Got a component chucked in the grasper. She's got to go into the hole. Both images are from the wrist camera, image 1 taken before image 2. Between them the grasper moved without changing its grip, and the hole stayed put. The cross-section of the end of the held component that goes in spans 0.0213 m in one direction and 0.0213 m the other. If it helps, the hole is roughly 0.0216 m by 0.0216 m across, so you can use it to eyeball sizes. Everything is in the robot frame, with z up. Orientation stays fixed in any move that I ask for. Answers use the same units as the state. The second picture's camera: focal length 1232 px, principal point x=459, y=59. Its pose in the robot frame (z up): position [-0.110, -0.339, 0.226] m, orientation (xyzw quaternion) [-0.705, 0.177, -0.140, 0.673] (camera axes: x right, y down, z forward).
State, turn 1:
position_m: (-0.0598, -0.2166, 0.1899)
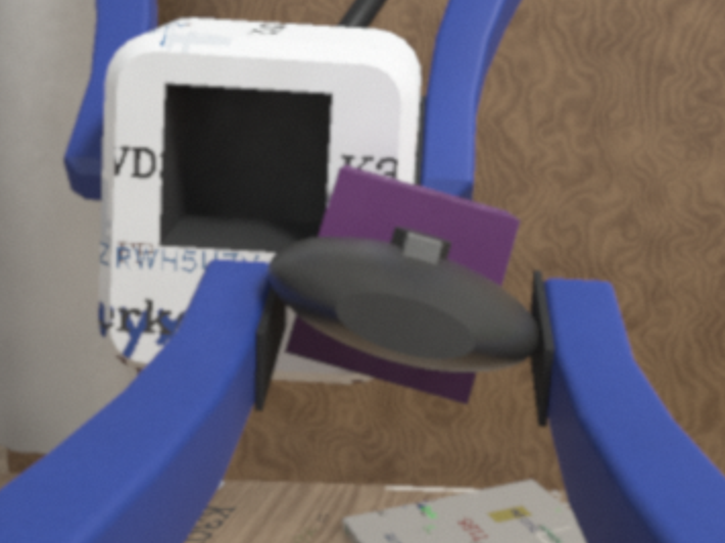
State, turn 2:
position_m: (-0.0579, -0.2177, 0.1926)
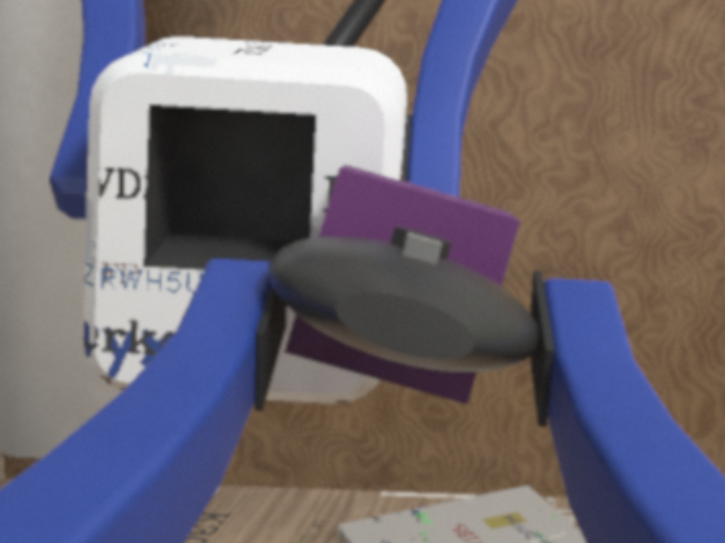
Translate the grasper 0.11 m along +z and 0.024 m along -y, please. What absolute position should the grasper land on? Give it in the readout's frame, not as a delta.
(-0.0579, -0.2417, 0.3026)
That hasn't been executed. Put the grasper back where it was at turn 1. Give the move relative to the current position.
(-0.0019, 0.0011, -0.0027)
